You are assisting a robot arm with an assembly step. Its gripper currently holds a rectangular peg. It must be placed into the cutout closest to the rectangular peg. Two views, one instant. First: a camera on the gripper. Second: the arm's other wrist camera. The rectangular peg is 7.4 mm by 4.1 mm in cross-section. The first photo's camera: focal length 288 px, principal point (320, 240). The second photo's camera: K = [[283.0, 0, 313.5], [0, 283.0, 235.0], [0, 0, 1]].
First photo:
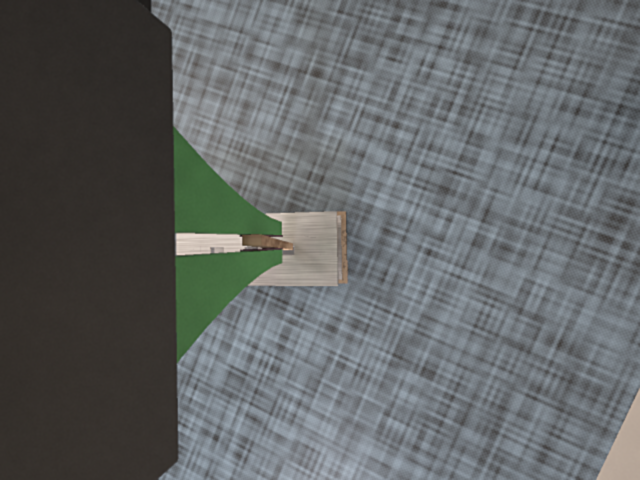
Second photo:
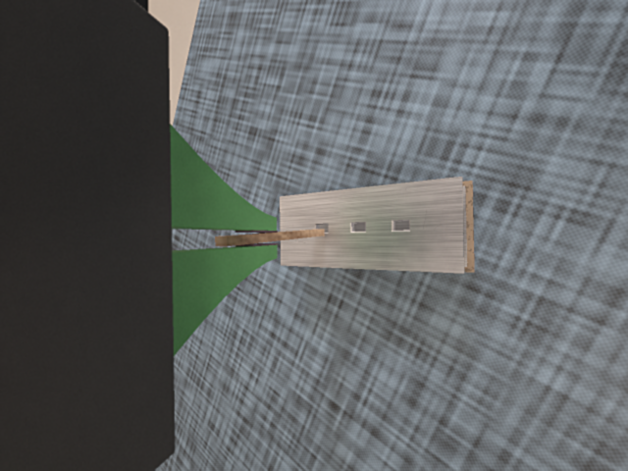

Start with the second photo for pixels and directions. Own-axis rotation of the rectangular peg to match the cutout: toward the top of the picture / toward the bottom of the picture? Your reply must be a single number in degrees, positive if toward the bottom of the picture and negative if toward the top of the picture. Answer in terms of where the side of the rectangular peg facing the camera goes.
0

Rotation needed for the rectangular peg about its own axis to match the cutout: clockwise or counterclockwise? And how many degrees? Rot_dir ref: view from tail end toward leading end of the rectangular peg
0°

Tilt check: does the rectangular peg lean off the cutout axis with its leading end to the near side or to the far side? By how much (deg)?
4° to the near side

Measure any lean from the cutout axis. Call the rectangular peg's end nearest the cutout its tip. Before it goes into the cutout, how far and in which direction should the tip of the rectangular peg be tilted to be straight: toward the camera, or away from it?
4° away from the camera
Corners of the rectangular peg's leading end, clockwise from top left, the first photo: (281, 243), (293, 243), (293, 249), (281, 250)
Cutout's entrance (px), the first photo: (287, 250)
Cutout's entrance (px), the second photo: (321, 228)
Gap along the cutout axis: 2.0 mm
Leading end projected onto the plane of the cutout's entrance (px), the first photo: (287, 246)
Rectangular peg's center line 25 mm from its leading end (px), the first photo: (278, 245)
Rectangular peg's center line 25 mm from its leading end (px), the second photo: (292, 234)

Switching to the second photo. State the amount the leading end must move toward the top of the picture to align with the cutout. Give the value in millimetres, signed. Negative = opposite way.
+2.5

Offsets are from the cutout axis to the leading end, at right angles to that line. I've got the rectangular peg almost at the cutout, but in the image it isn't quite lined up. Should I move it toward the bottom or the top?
top
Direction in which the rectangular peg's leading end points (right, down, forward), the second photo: [0.57, -0.06, 0.82]
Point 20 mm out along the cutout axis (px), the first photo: (277, 251)
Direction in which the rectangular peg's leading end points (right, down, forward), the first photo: [0.08, 0.06, 1.00]
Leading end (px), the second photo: (319, 232)
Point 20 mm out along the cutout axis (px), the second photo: (303, 227)
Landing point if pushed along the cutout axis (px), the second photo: (320, 232)
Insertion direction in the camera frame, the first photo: [0.16, 0.00, 0.99]

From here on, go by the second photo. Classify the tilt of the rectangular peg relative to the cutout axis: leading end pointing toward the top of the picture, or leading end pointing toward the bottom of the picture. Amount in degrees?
3° up

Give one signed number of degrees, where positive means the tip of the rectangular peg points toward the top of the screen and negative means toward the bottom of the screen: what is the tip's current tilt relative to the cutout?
3
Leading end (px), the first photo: (287, 246)

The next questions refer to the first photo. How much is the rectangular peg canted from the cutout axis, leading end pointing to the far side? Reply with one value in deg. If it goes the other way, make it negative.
+5

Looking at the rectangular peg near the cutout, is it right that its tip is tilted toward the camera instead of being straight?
No

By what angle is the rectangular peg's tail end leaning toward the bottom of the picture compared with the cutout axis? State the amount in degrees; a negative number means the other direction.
-3

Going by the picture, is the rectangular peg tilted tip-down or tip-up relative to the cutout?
tip-down
